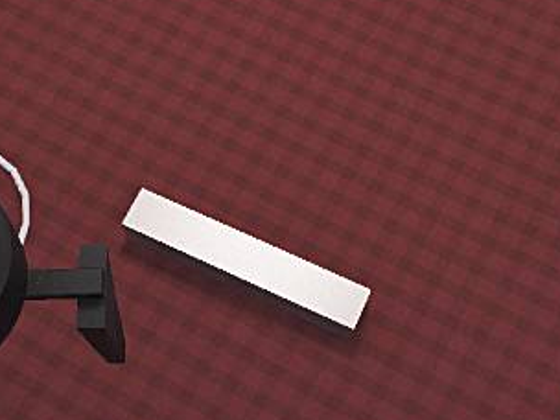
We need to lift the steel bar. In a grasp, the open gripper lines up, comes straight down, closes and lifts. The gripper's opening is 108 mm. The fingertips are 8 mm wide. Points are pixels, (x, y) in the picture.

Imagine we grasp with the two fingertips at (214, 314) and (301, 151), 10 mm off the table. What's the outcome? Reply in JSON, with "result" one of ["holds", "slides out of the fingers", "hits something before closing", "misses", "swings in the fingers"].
{"result": "holds"}
